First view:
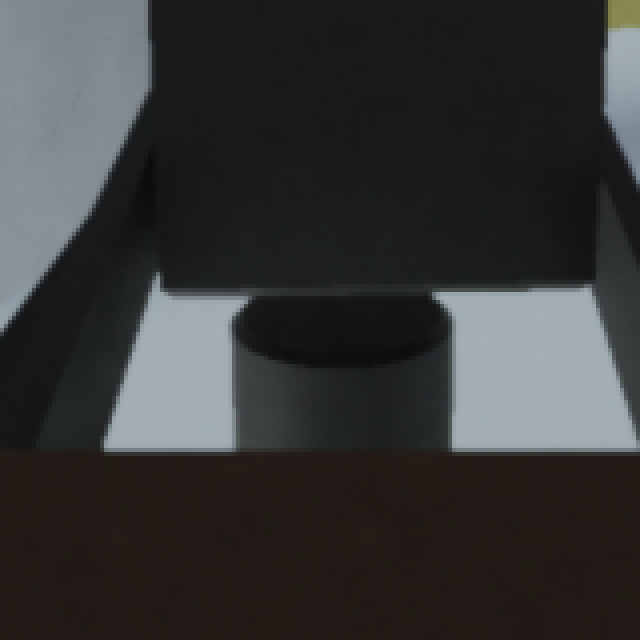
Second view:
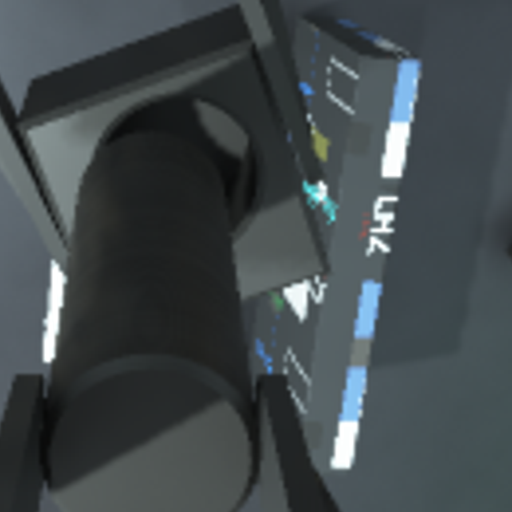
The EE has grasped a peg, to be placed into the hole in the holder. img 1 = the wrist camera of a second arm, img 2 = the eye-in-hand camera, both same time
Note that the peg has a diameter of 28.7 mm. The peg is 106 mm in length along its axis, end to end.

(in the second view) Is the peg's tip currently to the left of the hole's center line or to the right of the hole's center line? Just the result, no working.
Left
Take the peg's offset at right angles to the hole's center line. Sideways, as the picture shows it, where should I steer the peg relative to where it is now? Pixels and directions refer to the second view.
Further right
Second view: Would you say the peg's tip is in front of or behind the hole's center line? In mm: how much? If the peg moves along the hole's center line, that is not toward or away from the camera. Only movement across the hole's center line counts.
1.0 mm behind
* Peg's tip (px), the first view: [342, 311]
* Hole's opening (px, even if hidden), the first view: [383, 236]
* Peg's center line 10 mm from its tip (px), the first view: [343, 382]
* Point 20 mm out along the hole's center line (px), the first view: [383, 380]
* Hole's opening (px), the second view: [177, 180]
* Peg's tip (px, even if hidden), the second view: [151, 201]
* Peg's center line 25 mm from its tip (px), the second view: [151, 245]
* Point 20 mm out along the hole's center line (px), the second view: [179, 212]
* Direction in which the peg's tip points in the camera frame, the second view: [0.02, -0.43, 0.90]
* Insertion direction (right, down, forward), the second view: [0.02, -0.43, 0.90]
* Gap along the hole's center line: 9.8 mm
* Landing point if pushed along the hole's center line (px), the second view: [151, 185]
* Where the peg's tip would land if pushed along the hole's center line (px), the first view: [341, 238]
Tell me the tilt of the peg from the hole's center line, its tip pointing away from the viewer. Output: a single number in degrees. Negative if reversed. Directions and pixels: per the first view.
0
